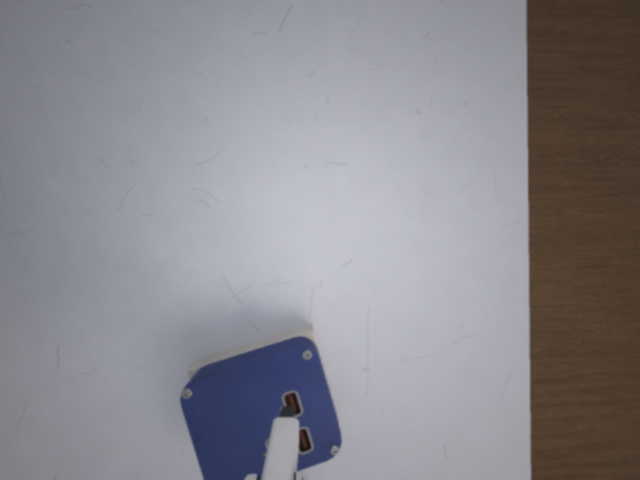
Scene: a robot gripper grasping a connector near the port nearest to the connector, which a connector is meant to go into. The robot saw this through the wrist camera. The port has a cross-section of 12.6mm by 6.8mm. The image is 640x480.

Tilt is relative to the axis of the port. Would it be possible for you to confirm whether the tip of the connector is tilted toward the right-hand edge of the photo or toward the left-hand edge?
It is tilted toward the right-hand edge.
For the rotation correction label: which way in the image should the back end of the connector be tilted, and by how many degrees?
Right, 3.8°
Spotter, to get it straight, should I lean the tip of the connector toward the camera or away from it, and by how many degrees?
Away from the camera, 8.6°
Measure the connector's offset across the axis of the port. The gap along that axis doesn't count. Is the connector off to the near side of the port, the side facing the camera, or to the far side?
near
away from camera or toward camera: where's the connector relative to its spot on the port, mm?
toward camera, 5.6 mm
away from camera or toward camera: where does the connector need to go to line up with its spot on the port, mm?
away from camera, 5.6 mm
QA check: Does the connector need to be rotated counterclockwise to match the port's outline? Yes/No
Yes
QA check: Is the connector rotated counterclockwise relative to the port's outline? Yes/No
No
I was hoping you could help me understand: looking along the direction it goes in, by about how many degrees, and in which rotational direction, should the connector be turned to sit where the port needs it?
16.8° counterclockwise
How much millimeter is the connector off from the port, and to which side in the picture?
1.9 mm to the left
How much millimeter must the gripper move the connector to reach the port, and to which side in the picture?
1.9 mm to the right
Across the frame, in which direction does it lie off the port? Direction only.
left
